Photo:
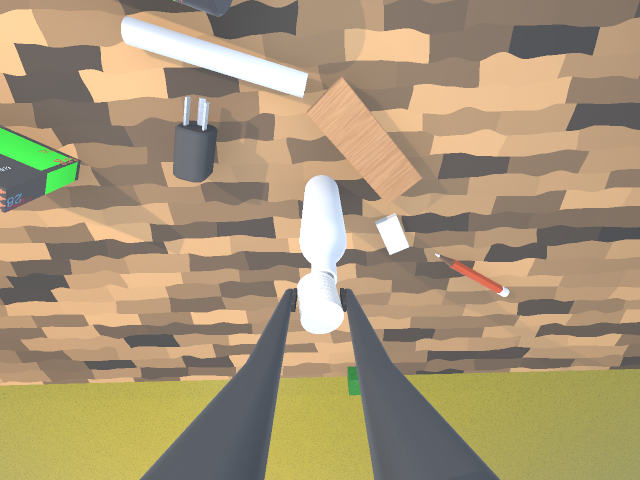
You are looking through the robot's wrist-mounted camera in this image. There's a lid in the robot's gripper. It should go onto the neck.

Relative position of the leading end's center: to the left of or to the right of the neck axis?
Left

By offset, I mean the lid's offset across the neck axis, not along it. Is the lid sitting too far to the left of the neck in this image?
Yes

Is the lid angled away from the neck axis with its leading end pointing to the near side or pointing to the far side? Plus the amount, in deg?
1 degree to the near side

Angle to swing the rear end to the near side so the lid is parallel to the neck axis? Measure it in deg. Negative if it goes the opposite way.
+1

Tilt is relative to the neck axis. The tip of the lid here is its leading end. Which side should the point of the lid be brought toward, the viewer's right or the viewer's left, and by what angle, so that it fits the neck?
The viewer's right, 8°

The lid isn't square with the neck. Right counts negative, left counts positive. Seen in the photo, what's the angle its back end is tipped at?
-8°
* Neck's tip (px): (324, 280)
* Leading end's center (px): (316, 287)
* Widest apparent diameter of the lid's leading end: 39 px
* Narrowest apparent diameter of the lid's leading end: 30 px
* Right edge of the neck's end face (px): (337, 280)
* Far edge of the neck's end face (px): (324, 290)
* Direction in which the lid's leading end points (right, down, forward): [-0.14, -0.49, 0.86]

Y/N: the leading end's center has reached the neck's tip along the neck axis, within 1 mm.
No
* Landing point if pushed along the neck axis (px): (316, 280)
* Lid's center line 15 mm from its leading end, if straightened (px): (315, 308)
